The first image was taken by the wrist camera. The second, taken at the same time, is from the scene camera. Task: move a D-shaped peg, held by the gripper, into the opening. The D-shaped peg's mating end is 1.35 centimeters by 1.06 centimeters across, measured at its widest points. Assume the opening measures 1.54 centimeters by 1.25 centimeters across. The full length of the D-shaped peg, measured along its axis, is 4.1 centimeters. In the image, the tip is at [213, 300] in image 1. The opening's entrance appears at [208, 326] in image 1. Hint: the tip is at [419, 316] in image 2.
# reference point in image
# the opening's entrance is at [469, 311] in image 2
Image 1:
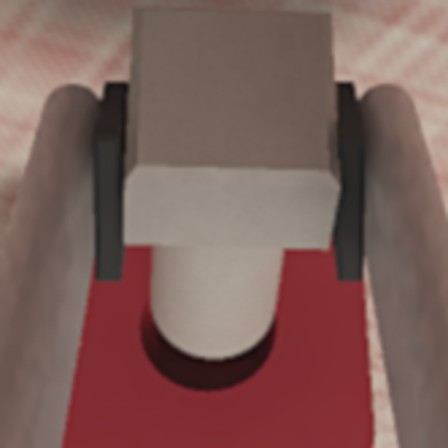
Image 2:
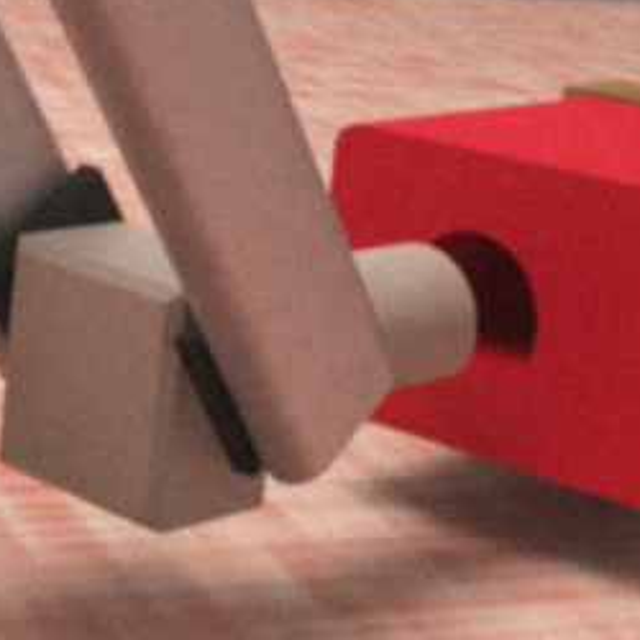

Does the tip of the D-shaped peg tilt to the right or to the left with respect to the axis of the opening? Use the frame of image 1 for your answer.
Left

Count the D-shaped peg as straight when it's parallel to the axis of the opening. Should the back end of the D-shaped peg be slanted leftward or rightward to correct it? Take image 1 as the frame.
It should be slanted leftward.

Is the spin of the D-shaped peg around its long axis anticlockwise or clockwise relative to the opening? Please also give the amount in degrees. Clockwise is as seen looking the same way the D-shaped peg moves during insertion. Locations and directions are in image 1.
1° clockwise

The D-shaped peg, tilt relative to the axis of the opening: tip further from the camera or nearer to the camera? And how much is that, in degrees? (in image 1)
0°

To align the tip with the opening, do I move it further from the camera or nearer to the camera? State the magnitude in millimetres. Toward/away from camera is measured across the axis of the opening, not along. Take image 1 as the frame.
0 mm

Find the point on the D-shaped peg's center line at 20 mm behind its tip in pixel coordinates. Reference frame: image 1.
[221, 207]

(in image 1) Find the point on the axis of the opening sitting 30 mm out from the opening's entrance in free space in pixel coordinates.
[205, 187]

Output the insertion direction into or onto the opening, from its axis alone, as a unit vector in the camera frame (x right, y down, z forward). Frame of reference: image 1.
[0.00, 0.66, 0.75]

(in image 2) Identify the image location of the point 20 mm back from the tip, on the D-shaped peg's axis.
[269, 345]

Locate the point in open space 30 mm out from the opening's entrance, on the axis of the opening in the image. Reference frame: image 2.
[260, 362]

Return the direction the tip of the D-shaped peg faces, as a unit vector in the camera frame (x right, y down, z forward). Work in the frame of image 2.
[0.63, -0.01, 0.78]

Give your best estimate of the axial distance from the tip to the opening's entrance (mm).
7

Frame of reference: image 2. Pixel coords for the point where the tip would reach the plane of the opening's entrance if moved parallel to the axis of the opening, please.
[464, 306]

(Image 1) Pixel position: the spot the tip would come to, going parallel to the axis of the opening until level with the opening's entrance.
[213, 330]
